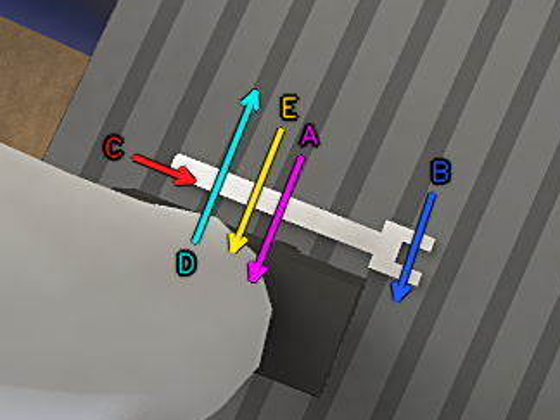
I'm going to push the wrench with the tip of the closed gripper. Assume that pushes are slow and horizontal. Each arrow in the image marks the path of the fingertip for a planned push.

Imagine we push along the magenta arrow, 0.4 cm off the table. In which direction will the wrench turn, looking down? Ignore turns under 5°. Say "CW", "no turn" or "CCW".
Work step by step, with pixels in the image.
The push goes from (301, 157) to (252, 279).
In the image, it goes mostly down.
The center of mass is at (311, 217).
The push's line passes left of the center of mass.
Pushing down, left of the center of mass, turns it counterclockwise.
Answer: CCW
